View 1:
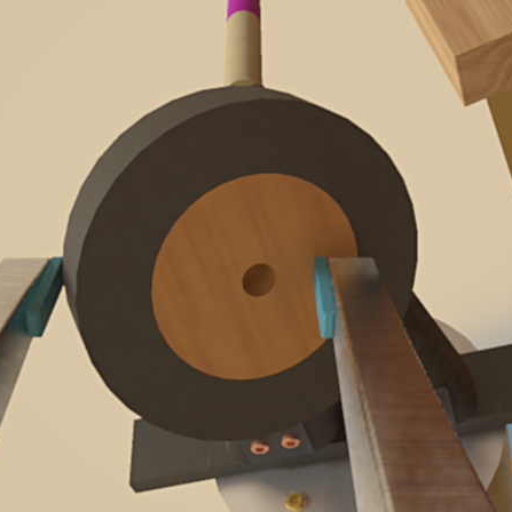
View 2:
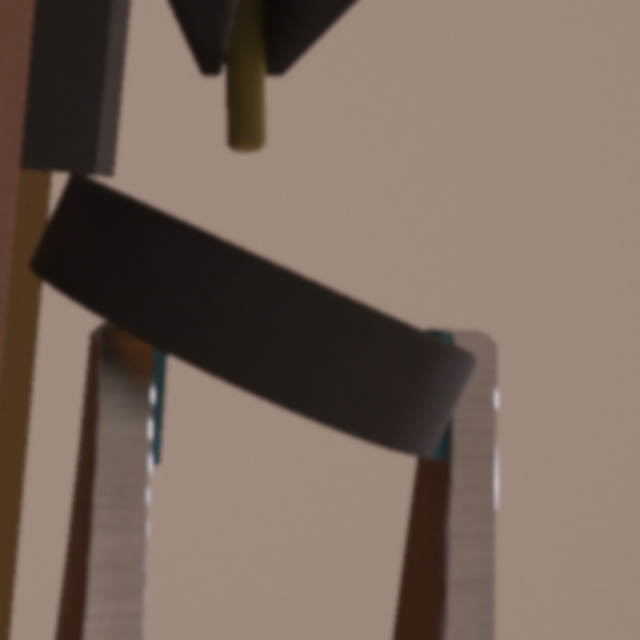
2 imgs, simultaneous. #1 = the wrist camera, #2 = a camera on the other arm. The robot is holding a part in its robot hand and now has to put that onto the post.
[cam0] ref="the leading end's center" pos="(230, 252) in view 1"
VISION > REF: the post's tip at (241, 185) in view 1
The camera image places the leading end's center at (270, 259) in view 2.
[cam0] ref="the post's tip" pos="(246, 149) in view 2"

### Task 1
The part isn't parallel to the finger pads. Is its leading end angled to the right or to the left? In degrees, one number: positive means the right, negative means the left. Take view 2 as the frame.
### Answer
20
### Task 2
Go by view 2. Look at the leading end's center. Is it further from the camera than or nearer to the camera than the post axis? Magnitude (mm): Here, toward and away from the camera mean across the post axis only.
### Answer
nearer, 2 mm
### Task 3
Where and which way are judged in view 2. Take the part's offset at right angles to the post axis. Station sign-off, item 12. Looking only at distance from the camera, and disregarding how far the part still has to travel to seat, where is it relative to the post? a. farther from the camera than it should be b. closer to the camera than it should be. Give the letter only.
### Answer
b
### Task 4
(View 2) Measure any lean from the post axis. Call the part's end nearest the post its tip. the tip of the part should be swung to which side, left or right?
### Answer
left
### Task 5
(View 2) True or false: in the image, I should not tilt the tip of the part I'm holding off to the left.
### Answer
False
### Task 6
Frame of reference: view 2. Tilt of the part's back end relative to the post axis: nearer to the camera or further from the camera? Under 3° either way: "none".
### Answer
further
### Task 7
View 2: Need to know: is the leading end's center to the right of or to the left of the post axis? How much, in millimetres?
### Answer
right, 3 mm
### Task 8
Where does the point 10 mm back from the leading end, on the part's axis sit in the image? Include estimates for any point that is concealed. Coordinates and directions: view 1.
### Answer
(252, 273)
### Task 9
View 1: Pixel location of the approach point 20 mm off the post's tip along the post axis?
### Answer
(239, 258)
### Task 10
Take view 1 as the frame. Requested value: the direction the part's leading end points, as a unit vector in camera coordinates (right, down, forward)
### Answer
[-0.35, -0.31, 0.88]
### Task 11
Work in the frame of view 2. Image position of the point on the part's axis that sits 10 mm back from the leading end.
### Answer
(235, 333)
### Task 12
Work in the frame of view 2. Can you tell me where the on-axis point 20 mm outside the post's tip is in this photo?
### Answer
(248, 307)
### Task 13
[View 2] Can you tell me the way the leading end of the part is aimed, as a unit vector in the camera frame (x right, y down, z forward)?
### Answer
[0.42, -0.91, -0.07]
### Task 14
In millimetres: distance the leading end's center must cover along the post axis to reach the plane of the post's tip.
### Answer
14 mm
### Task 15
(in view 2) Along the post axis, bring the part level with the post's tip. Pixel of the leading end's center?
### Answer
(268, 144)
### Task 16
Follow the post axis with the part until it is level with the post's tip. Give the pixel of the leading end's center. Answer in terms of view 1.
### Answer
(232, 200)
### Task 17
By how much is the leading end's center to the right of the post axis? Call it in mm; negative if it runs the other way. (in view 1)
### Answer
-1
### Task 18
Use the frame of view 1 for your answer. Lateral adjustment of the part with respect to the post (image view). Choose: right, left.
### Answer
Right
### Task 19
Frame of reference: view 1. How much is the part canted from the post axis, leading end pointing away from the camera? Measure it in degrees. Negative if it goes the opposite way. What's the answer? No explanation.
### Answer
19
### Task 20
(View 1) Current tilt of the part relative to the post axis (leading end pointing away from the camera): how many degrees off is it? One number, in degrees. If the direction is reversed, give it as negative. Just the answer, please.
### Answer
19
